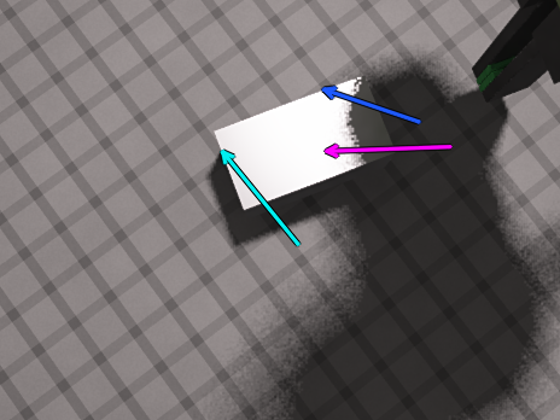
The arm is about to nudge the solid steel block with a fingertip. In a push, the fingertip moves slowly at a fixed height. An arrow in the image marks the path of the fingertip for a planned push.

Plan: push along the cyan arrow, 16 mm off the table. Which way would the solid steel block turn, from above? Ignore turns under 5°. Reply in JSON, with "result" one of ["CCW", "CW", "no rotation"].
{"result": "CW"}

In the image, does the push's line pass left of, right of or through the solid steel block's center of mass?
Left of it

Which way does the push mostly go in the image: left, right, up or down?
up

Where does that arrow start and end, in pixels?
From (297, 244) to (222, 152)
